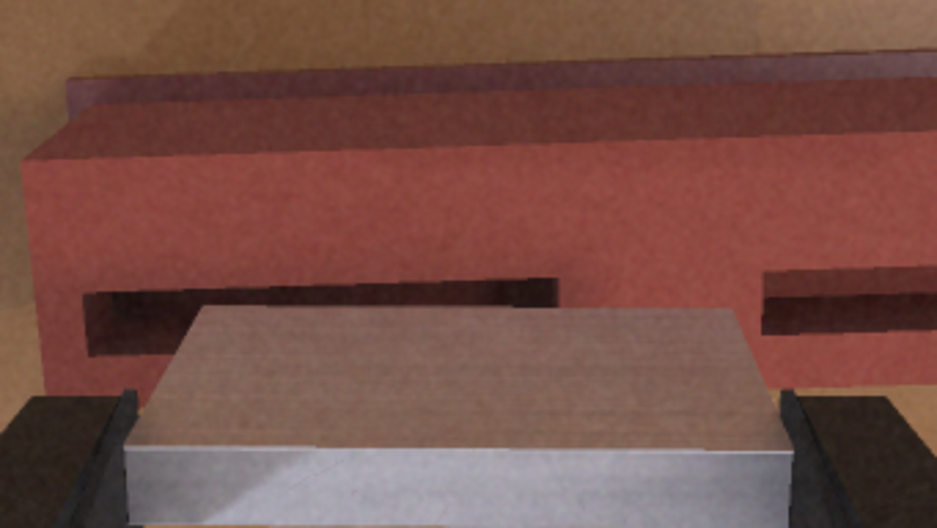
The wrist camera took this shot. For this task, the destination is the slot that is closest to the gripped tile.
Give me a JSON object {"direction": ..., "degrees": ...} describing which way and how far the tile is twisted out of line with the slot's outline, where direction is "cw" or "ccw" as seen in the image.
{"direction": "cw", "degrees": 2}
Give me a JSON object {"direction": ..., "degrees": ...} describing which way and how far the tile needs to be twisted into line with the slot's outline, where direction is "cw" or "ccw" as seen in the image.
{"direction": "ccw", "degrees": 2}
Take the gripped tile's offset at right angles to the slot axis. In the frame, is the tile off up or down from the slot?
up
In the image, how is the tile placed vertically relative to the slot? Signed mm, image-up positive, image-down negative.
+4.0 mm
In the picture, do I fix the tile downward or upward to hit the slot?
Fix it downward in the picture.
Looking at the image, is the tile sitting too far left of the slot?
No
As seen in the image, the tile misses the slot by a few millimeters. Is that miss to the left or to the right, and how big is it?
To the right, 16.2 mm
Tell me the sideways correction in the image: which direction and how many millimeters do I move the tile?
Left, 16.2 mm
